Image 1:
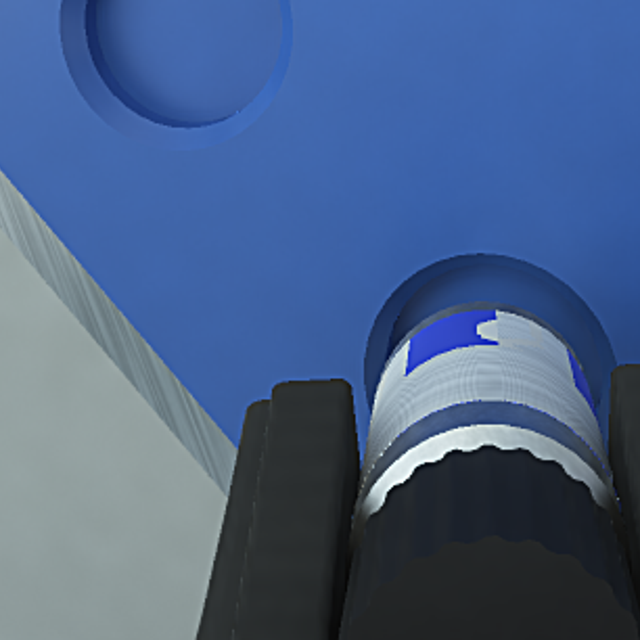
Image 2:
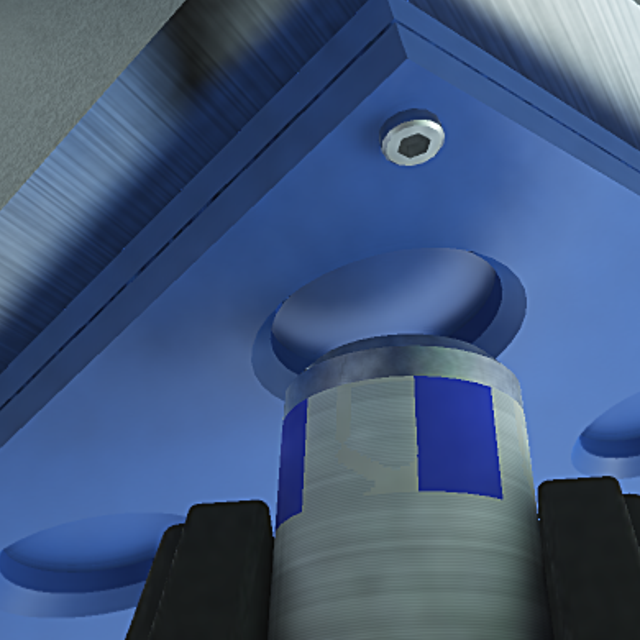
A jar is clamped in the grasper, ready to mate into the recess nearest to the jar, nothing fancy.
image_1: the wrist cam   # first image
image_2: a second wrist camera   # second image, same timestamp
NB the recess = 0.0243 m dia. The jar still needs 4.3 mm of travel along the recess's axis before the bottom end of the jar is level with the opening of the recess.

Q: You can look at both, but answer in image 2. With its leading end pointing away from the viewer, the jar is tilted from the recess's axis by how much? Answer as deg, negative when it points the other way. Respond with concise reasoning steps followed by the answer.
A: If it were straight, the jar would be seen about 62° from end-on
It's seen about 67° from end-on
Its back end leans 67 - 62 = 5° away from the viewer, so its leading end points toward the viewer
Final answer: -5
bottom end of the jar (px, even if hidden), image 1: (482, 404)
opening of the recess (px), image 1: (489, 382)
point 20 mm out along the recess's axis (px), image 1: (453, 498)
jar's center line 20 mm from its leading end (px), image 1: (486, 511)
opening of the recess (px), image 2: (393, 337)
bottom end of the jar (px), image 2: (402, 377)
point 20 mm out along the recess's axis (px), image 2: (442, 556)
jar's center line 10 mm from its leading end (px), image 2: (406, 491)
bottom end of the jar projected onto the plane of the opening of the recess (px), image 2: (393, 337)
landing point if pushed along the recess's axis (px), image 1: (489, 382)
